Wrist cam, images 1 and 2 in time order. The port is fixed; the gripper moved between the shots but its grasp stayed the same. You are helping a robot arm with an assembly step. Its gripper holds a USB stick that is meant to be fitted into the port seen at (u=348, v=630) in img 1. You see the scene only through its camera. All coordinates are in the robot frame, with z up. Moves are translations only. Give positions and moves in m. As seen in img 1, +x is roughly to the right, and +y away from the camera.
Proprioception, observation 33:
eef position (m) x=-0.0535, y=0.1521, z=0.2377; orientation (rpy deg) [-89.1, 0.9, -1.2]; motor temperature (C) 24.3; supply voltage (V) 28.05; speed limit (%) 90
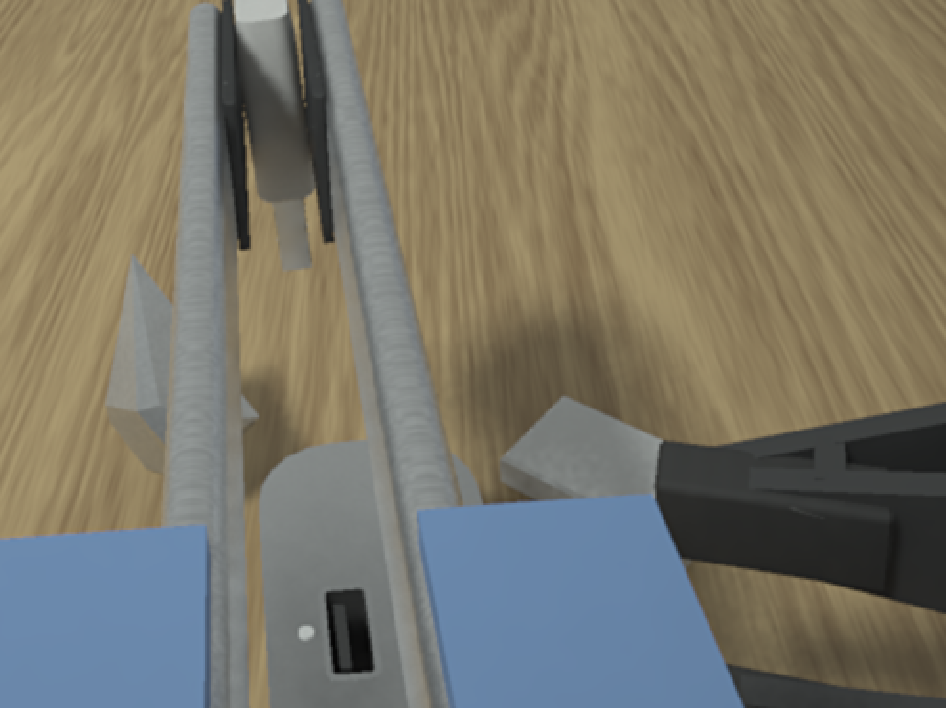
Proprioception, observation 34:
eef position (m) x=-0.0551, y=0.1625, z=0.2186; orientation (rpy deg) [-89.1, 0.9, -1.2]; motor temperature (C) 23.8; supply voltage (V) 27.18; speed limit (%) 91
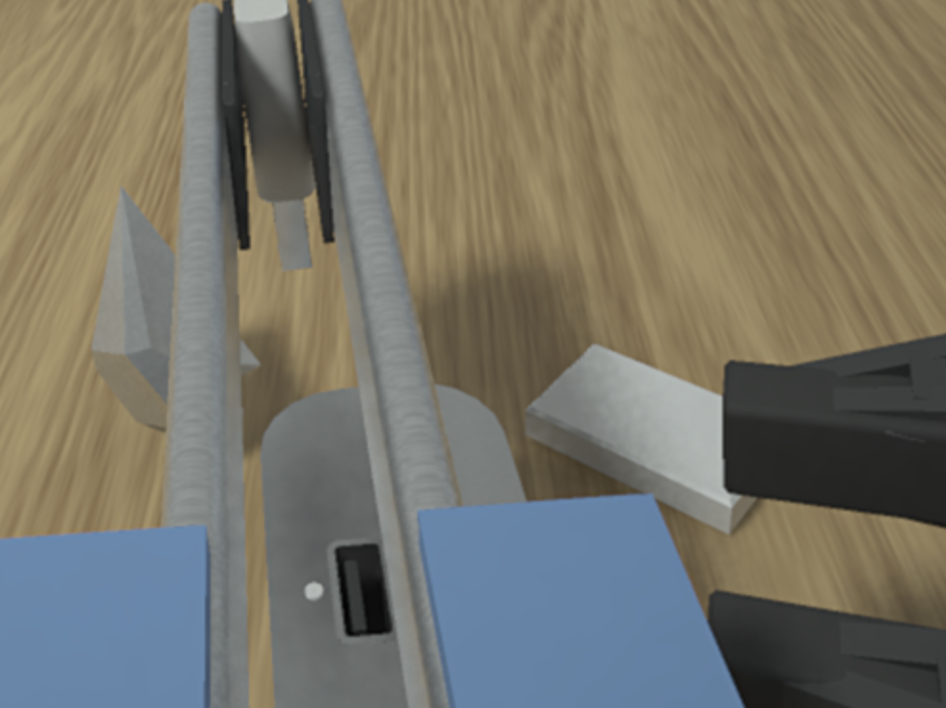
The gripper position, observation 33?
x=-0.0535, y=0.1521, z=0.2377
